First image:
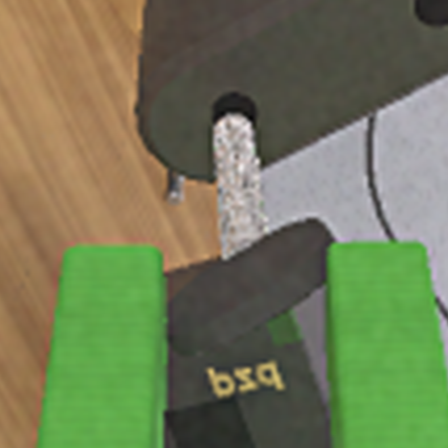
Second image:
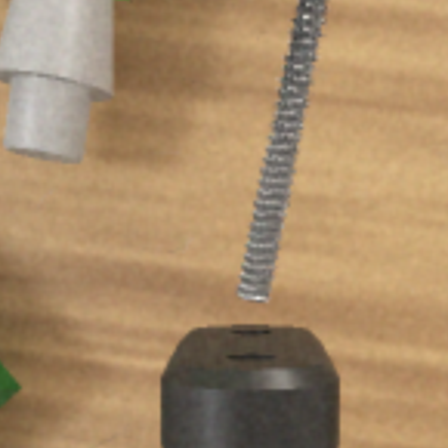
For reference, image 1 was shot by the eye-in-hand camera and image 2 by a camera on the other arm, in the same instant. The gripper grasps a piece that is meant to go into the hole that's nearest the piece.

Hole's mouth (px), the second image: [251, 332]
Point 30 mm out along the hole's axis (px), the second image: [251, 44]

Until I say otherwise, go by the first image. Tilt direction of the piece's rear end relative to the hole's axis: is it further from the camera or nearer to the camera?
Nearer

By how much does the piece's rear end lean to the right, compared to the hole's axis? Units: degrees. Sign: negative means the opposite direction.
2

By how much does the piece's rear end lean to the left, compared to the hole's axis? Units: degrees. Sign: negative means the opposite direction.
-2
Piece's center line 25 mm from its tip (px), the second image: [300, 60]
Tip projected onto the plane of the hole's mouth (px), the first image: [232, 112]
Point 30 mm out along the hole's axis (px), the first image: [235, 293]
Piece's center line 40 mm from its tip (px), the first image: [249, 289]
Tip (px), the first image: [233, 132]

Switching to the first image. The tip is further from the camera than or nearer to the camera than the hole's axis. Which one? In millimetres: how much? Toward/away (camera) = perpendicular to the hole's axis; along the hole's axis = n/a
Nearer, 0.1 mm
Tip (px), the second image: [252, 297]
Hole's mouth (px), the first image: [234, 112]
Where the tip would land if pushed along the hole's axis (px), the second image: [252, 332]
